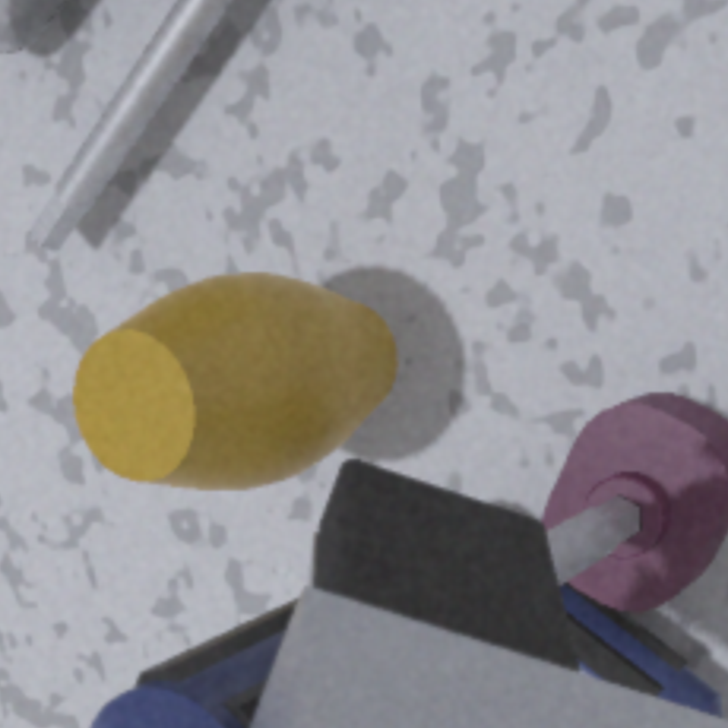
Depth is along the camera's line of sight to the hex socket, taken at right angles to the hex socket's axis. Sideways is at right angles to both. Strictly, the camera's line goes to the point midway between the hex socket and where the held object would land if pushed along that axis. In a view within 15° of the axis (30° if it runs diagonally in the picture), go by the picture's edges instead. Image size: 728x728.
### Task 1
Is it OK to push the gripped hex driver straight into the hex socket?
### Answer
Yes. It's lined up and straight, so guide it straight in.
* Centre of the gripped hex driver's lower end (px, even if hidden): (620, 518)
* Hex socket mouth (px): (620, 518)
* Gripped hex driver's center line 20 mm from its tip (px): (571, 547)
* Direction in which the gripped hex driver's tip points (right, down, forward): [0.49, -0.29, 0.82]
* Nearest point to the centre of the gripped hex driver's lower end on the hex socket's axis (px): (620, 518)
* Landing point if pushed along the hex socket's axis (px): (620, 518)
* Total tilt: 0°
